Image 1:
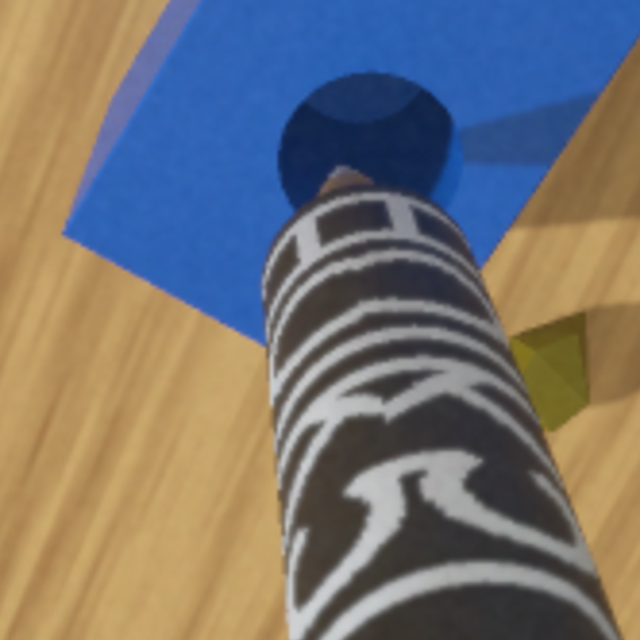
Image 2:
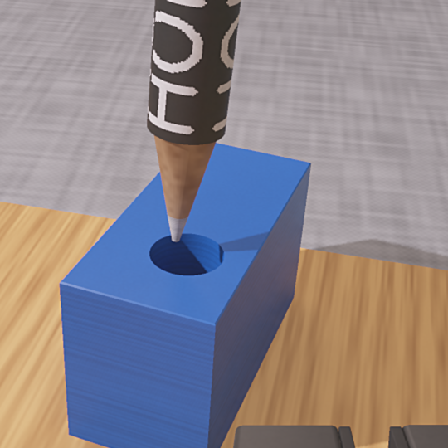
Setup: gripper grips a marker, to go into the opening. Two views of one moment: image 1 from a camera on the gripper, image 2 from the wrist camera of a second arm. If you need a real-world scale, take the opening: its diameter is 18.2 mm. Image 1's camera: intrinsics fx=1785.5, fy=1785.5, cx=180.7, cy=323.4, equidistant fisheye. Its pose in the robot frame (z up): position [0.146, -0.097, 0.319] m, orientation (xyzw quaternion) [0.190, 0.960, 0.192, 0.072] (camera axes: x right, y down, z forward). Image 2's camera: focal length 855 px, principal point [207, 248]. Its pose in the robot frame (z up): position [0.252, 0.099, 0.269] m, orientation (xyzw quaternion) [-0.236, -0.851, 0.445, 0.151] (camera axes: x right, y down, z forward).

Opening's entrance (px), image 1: [370, 161]
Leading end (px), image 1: [342, 174]
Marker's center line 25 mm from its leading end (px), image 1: [364, 267]
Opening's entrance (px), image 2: [186, 253]
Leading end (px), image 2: [175, 239]
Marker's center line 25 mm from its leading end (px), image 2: [184, 144]
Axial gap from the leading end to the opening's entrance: 4.2 mm
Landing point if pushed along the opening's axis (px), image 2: [175, 254]
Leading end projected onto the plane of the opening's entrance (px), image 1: [341, 160]
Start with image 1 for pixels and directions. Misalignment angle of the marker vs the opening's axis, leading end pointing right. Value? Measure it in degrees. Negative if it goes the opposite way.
-3
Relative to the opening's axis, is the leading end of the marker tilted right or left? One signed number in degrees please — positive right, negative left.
-3
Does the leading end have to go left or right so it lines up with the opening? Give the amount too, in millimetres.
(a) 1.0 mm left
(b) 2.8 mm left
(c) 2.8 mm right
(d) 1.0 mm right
c
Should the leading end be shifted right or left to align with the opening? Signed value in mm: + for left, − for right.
-2.8
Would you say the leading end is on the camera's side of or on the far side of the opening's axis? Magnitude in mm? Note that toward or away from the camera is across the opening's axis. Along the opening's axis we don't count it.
0.3 mm to the camera's side
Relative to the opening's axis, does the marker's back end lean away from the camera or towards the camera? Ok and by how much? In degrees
1° towards
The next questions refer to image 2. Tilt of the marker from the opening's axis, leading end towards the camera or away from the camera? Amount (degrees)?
1° towards
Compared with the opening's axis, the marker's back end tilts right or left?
Right
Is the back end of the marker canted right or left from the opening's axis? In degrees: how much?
3° right
